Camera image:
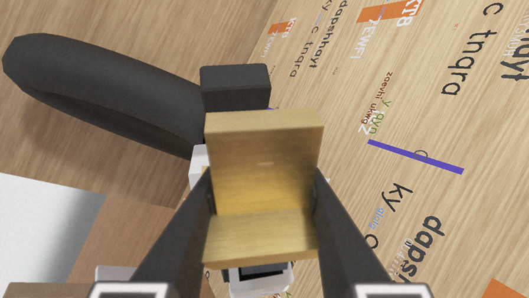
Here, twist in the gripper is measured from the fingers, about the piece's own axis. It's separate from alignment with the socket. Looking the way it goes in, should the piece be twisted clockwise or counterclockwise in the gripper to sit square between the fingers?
It should be twisted clockwise in the gripper.
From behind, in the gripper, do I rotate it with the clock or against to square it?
with
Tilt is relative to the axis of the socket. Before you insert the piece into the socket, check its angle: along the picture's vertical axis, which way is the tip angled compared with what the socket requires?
Down
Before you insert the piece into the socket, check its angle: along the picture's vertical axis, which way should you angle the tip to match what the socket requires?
Up
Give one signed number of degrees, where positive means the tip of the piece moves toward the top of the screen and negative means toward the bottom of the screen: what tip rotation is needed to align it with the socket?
17
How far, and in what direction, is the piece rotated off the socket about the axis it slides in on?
3 degrees clockwise
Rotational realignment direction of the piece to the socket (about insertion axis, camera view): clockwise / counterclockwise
counterclockwise
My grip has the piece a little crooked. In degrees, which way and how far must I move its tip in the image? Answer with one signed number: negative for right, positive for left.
3°
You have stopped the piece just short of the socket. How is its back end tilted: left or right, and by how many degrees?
Left, 3°
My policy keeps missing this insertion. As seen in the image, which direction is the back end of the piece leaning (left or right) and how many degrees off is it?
Left, 3 degrees
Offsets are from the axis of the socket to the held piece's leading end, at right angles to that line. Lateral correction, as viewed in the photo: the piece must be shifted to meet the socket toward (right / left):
Left
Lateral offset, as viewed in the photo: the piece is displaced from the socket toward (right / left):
Right
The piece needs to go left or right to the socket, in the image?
Left
